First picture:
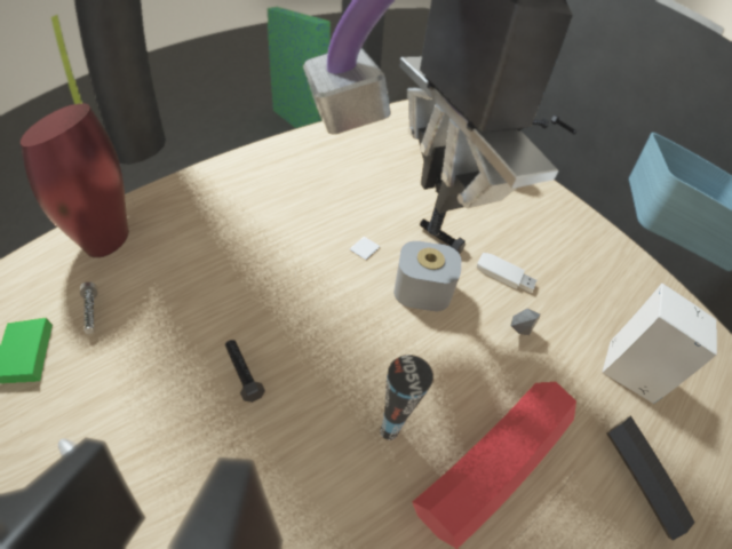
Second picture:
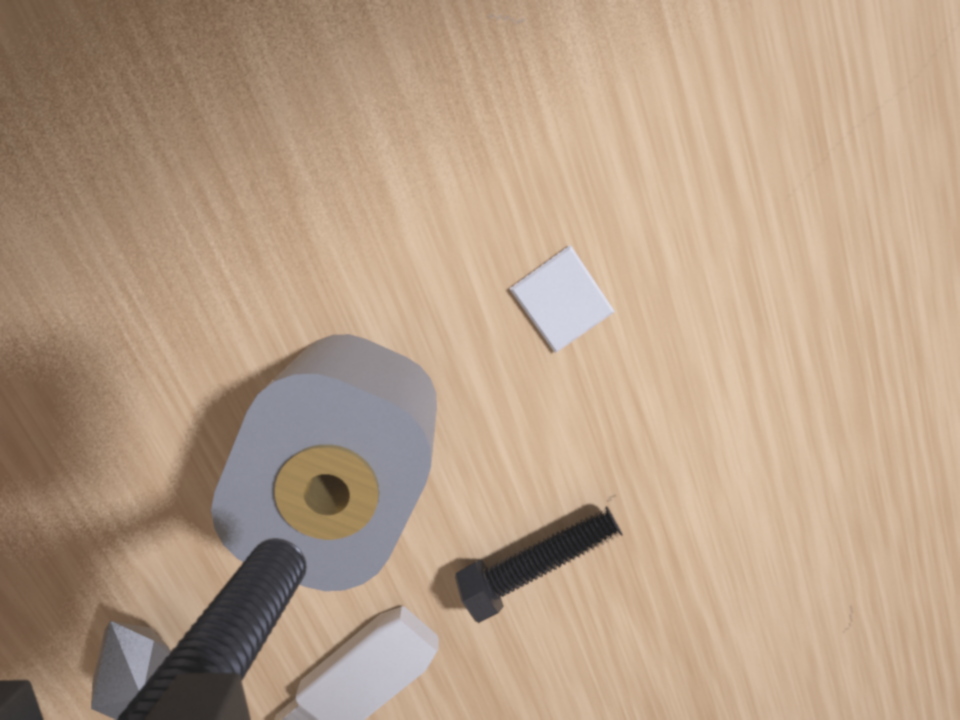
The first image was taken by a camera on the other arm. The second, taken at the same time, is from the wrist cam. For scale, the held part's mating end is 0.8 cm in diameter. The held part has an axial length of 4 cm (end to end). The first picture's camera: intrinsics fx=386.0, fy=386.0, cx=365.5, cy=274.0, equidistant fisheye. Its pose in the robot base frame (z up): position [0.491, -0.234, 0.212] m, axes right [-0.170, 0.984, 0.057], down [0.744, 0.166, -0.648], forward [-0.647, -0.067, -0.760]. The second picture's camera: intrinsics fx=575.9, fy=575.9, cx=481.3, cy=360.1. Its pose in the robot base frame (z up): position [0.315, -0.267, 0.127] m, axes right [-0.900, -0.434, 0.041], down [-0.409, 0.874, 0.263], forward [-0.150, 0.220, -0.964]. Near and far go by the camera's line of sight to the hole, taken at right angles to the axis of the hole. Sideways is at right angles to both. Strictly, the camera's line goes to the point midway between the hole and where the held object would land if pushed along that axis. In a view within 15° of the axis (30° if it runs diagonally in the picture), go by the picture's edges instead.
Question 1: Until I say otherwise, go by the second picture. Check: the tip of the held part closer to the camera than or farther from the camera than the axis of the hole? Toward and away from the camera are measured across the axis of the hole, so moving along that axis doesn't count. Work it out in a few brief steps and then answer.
The second picture: leading end at [279, 562], hole at [326, 494]
The first picture: leading end at [433, 230], hole at [431, 257]
Let g be the gap along the axis, d the offset away from the second picture's camera, and s the offset to the right in the second picture
s ≈ -2.1 mm
In the second picture it looks 10.4 mm out along the axis: 0.51 g + 0.86 d + 0.02 s = 10.4
In the first picture it looks 16.0 mm out along the axis: 0.7 g + 0.08 d + 0.71 s = 16.0
Solving: g = 25.3 mm, d = -2.9 mm
So: Closer
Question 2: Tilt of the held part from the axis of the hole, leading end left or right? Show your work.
Leading end at [279, 562]
10 mm back along its center line: [245, 611]
If it were straight, that would be at [254, 613]
The difference has a component of 9.1 px left
At about 8.59 px/mm, that's 9.1 / 8.59 = 1.1 mm
Its rear end leans asin(1.1 / 10) = 6° that way, so its leading end points right
So: Right
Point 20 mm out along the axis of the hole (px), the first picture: [436, 235]
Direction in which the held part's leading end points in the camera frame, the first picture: [-0.07, 0.56, 0.83]
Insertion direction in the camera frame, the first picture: [-0.06, 0.65, 0.76]
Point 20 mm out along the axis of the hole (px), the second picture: [296, 561]
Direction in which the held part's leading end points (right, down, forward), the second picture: [0.07, -0.25, 0.97]
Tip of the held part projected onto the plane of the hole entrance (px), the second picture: [321, 477]
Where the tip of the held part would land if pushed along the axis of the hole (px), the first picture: [426, 259]
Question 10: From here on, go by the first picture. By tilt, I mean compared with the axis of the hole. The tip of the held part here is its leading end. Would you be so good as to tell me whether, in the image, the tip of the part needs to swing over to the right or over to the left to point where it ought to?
It needs to swing 3° over to the right.
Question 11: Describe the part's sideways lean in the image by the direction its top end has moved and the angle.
Right, 3°
